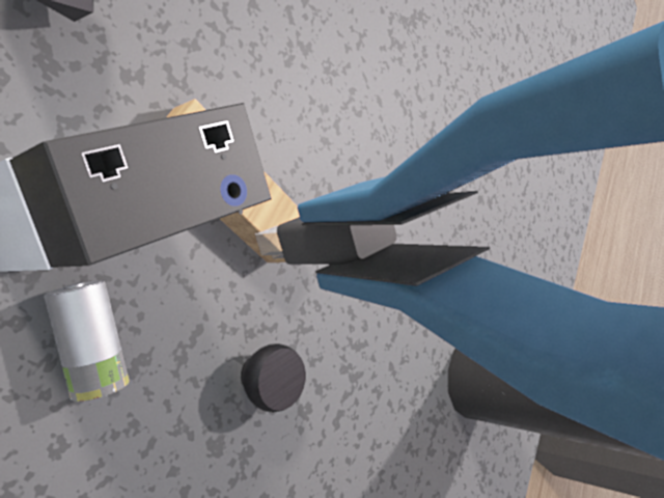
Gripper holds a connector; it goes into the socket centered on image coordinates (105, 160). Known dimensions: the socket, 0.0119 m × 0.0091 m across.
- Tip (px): (273, 238)
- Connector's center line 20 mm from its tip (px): (314, 235)
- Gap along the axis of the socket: 44.3 mm
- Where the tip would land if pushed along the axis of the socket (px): (195, 245)

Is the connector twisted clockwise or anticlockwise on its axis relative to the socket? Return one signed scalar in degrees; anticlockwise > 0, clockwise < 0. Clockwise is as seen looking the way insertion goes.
0

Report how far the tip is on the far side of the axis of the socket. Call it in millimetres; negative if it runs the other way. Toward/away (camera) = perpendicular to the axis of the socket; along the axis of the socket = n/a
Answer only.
24.9

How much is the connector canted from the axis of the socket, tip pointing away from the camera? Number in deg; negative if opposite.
4

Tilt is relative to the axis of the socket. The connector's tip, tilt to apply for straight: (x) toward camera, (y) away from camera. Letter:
x
